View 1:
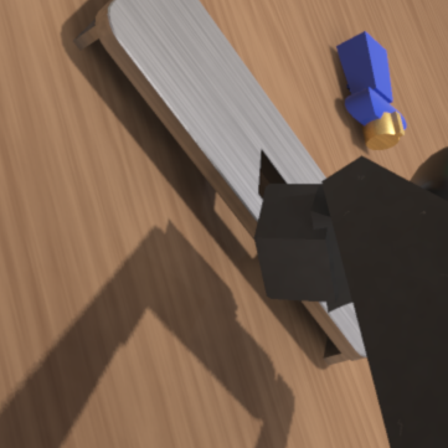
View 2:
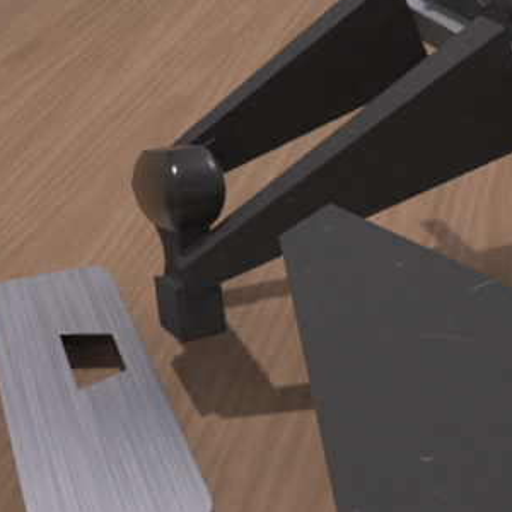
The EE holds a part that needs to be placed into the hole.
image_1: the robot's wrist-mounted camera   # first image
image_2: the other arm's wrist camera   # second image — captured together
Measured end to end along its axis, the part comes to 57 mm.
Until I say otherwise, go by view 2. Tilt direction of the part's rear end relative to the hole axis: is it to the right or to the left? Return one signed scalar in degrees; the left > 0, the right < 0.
5

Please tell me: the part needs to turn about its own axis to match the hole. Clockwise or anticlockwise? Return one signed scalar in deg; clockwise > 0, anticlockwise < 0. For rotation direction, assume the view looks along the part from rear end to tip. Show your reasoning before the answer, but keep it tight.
Across its tip, its midline runs from (171, 334) to (217, 326)
Matched to the hole, that would run from (171, 334) to (216, 326)
So it's rolled about 1° clockwise
Answer: -1

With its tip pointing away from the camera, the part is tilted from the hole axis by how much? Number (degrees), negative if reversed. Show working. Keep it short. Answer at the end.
If it were straight, the part would be seen about 53° from end-on
It's seen about 77° from end-on
Its rear end leans 77 - 53 = 24° further from the camera, so its tip points nearer to the camera
Answer: -24

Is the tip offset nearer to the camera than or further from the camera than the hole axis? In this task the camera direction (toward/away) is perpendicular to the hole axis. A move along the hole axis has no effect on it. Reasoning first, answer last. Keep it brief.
View 2: tip at (194, 330), hole at (93, 356)
View 1: tip at (267, 248), hole at (283, 202)
Let g be the gap along the axis, d the offset away from view 2's camera, and s the offset to the right in view 2
s ≈ 31.7 mm
In view 2 it looks 4.9 mm out along the axis: 0.78 g + 0.62 d - 0.04 s = 4.9
In view 1 it looks 8.8 mm across the axis (down is positive): 0.97 d + 0.24 s = 8.8
Solving: g = 6.9 mm, d = 1.2 mm
Answer: Further
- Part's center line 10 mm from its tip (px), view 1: (308, 249)
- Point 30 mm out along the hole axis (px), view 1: (378, 162)
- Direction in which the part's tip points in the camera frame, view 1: [-0.92, 0.02, 0.40]
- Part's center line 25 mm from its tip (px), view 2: (184, 251)
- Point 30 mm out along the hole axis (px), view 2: (86, 276)
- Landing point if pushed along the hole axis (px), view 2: (194, 348)
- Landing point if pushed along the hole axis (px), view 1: (244, 257)

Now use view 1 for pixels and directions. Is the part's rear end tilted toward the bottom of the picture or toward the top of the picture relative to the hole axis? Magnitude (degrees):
22° down
